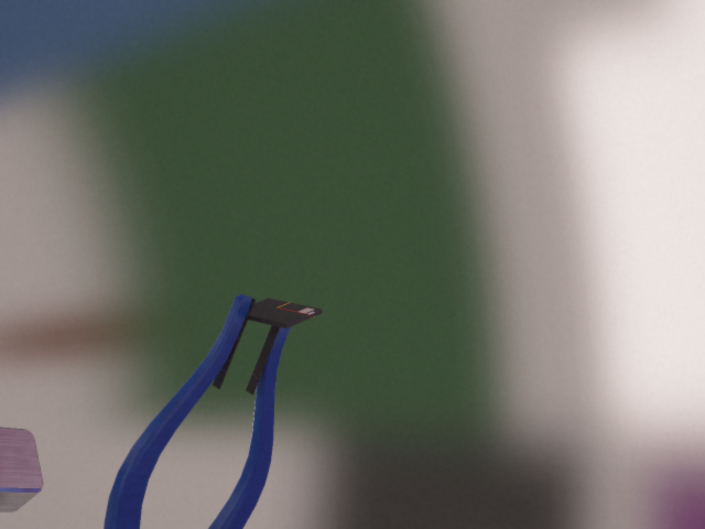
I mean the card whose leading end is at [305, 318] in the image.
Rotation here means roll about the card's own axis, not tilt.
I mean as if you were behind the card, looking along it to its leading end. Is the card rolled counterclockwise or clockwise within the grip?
clockwise
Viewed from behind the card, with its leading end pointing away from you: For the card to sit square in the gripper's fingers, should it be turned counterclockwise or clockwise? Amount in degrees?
counterclockwise, 26 deg
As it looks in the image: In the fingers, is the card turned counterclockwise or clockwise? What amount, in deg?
counterclockwise, 26 deg
